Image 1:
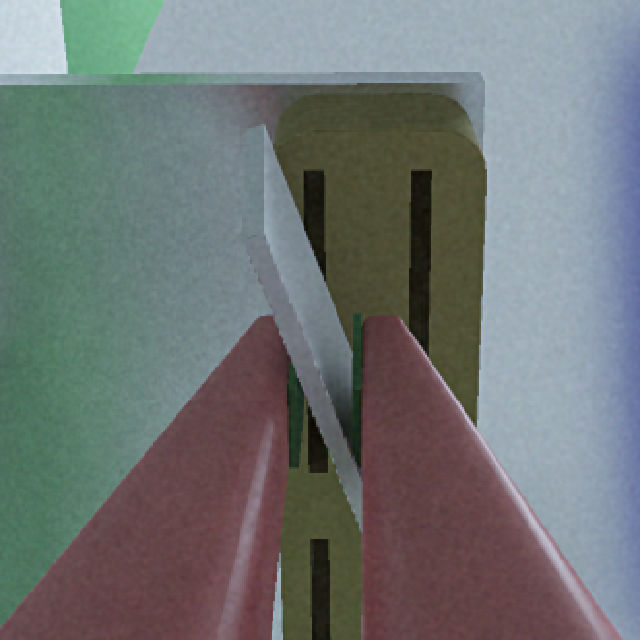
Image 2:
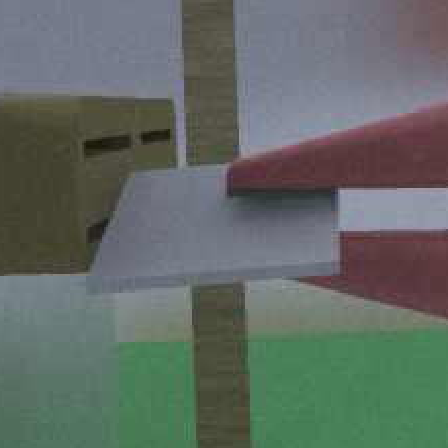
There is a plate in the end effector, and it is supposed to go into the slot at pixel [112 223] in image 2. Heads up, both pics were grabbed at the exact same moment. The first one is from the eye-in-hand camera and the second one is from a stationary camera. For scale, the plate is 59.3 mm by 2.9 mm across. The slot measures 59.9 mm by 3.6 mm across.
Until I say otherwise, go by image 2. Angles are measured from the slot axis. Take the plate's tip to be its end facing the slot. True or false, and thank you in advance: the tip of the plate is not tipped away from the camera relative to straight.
False

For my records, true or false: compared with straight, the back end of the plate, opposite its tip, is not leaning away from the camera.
True

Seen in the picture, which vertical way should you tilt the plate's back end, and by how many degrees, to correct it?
Down, 3°

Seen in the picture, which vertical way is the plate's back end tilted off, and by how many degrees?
Up, 3°

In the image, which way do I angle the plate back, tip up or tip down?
Tip up

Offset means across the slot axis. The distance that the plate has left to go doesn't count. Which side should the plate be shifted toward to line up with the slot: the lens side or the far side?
the far side

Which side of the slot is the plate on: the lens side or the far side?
the lens side

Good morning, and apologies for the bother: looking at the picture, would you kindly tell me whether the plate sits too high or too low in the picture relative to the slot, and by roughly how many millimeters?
Too low, by 1 mm

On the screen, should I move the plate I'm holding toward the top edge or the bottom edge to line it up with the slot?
top
